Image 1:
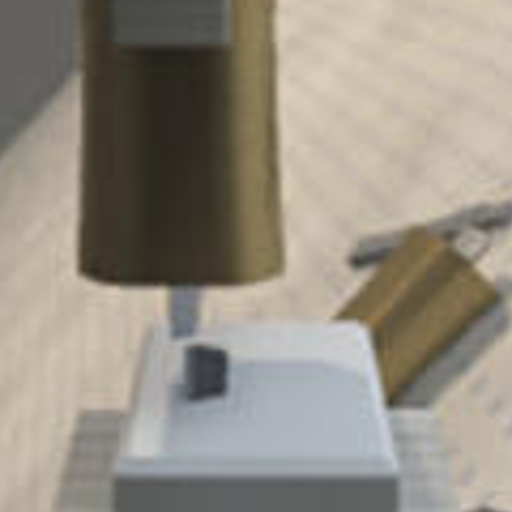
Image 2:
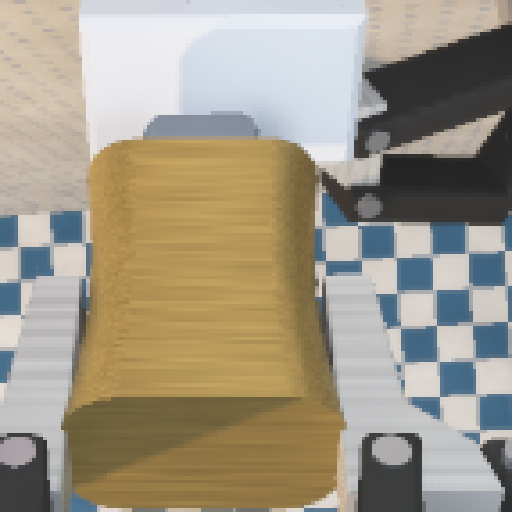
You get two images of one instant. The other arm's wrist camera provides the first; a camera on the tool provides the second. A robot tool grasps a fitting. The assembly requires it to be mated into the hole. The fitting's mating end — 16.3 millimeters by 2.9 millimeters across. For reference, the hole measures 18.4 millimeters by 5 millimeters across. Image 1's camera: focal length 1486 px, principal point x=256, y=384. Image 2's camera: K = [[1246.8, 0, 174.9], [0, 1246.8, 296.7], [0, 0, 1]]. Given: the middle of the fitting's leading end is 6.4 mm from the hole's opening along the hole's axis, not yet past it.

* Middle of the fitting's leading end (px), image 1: x=187, y=316
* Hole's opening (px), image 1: x=204, y=370
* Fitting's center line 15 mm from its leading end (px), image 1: x=184, y=182
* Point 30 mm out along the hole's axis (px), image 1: x=200, y=100
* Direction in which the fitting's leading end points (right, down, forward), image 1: [0.00, 0.93, 0.36]
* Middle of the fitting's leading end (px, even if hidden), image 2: x=202, y=161
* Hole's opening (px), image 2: x=201, y=128
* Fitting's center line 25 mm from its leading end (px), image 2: x=202, y=266
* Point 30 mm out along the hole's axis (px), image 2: x=202, y=250
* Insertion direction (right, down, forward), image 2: [0.01, -0.68, 0.73]
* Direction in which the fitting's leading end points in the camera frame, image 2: [0.01, -0.68, 0.73]
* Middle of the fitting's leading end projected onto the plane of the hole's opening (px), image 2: x=201, y=137
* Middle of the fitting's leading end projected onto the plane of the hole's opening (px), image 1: x=188, y=371
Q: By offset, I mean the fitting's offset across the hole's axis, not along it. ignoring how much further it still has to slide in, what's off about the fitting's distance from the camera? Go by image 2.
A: it's too far
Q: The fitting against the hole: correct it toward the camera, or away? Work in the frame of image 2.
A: toward the camera
